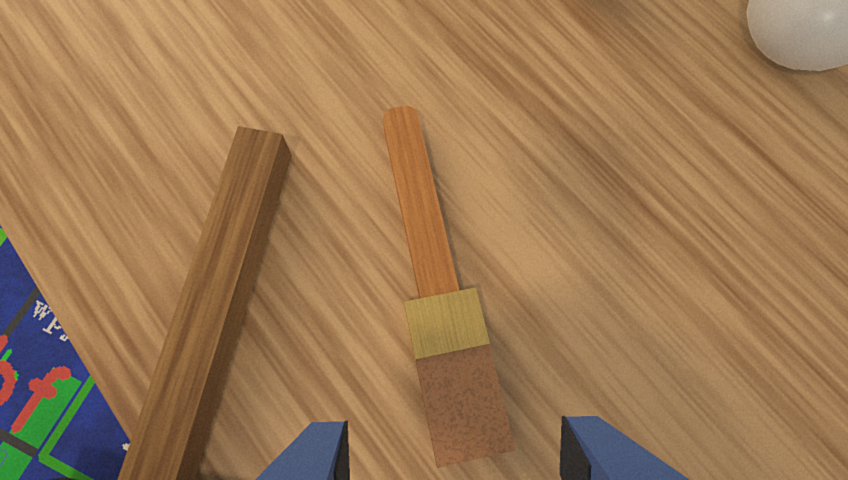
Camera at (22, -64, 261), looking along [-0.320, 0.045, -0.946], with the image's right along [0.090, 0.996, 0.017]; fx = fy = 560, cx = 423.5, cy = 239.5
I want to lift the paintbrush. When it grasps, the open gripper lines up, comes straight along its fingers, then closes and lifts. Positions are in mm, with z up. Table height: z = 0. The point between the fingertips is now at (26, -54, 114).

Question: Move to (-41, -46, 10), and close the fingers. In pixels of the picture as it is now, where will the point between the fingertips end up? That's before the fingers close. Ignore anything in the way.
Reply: (441, 283)

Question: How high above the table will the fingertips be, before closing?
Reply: 10 mm

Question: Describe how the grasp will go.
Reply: It's held firmly, and lifts cleanly.

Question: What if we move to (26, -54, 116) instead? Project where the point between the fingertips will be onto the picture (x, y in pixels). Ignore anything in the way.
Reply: (455, 447)

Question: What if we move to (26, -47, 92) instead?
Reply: (475, 443)
